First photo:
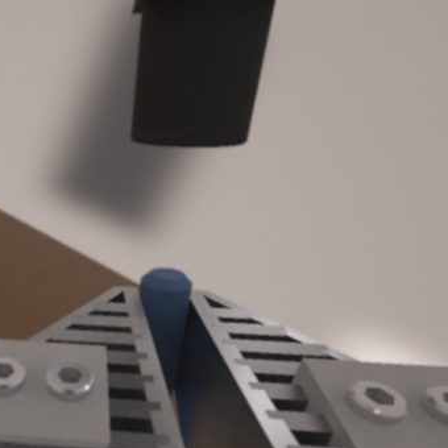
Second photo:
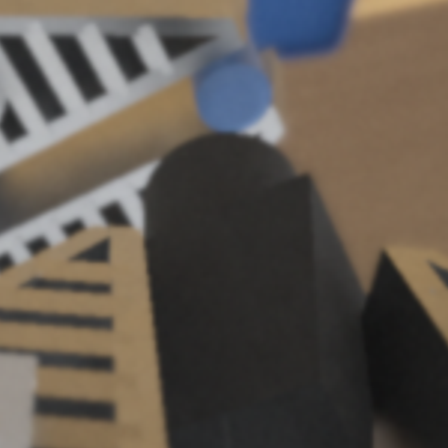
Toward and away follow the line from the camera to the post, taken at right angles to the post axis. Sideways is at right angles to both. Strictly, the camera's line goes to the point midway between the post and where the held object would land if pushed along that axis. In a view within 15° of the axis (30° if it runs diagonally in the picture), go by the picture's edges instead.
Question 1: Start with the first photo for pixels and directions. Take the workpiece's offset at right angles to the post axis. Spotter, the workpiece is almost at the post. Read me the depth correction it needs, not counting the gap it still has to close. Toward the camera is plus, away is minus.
-4.5 mm
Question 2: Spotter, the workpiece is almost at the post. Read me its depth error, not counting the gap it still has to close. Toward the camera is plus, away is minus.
+4.5 mm
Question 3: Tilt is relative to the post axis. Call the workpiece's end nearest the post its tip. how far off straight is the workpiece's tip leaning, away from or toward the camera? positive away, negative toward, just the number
+2°
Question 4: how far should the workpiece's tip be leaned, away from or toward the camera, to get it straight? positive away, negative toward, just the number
-2°
